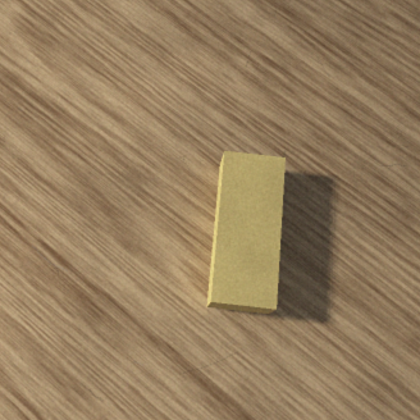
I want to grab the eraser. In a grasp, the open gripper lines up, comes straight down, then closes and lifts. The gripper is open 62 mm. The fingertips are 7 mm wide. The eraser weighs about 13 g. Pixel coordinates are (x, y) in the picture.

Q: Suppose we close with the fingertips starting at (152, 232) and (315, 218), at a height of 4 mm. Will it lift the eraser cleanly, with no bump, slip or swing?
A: Yes.
